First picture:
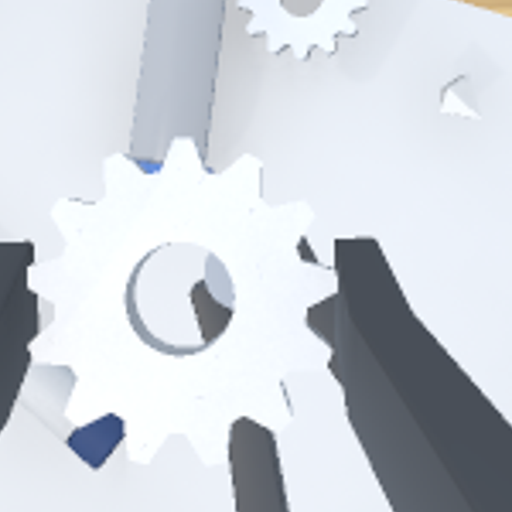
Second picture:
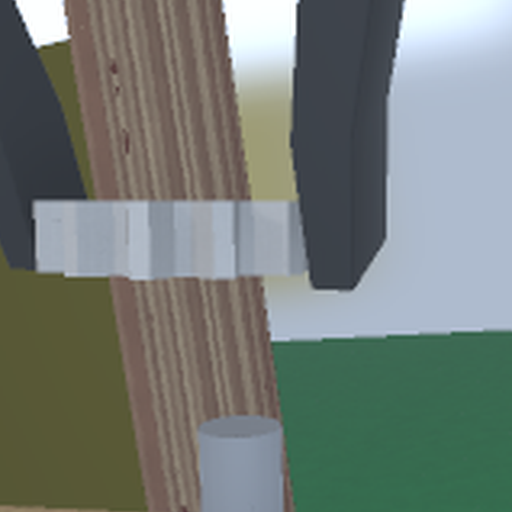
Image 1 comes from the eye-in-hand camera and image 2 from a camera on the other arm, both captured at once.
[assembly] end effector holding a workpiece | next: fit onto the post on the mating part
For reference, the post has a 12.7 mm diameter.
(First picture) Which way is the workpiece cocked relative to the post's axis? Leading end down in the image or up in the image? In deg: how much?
down, 2°
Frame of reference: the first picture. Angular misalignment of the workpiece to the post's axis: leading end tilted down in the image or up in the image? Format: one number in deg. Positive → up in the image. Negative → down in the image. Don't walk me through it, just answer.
-2
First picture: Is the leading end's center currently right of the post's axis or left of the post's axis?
left
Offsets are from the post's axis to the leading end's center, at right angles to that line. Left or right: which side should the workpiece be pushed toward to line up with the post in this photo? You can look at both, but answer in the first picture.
right
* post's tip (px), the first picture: (240, 272)
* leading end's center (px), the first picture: (186, 293)
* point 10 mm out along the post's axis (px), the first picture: (237, 278)
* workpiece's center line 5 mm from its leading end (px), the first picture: (183, 295)
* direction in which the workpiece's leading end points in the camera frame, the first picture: [0.06, 0.21, 0.98]
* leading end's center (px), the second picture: (190, 267)
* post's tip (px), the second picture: (239, 426)
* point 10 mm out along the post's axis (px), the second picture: (237, 362)
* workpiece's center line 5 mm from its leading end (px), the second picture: (189, 233)
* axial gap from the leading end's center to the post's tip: 24 mm
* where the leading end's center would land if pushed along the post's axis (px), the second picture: (197, 423)
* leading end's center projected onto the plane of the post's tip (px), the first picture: (200, 276)
